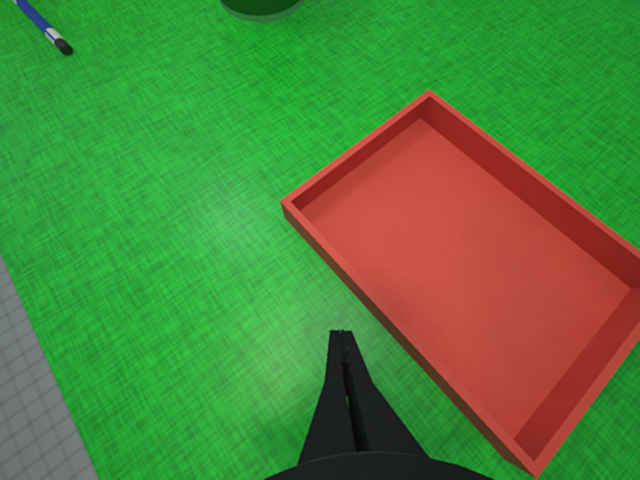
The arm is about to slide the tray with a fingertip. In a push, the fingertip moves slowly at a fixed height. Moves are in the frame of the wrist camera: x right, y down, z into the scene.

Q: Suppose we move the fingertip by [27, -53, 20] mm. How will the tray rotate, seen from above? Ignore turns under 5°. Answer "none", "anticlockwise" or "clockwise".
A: clockwise

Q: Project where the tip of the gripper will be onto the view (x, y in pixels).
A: [388, 232]

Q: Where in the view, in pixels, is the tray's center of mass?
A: [457, 249]
